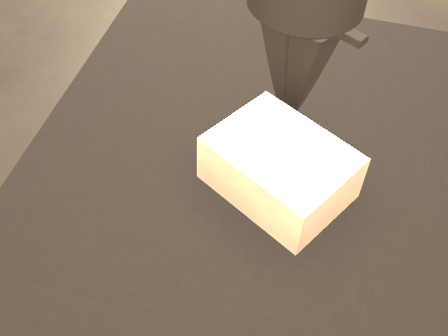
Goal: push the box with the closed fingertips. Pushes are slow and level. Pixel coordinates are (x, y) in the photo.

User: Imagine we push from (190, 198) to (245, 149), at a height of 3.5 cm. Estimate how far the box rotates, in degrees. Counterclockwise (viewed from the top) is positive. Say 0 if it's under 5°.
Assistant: -16
